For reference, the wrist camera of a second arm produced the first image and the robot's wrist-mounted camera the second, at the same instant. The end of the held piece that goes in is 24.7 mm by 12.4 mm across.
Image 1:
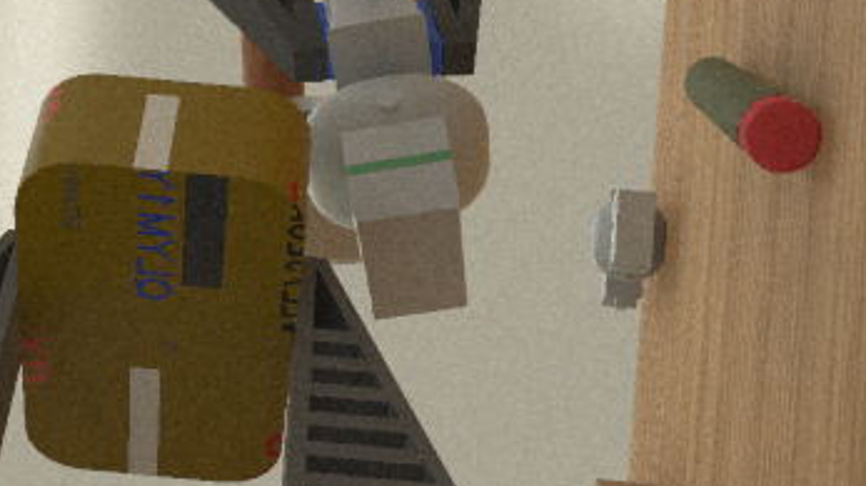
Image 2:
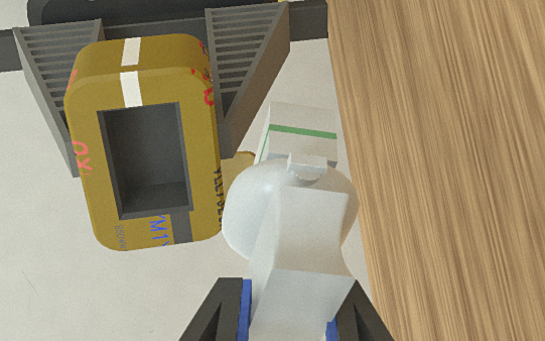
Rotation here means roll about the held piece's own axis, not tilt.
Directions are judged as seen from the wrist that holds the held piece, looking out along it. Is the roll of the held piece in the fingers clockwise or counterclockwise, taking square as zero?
clockwise
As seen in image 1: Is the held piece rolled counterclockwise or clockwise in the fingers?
counterclockwise
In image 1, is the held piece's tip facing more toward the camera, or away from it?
toward
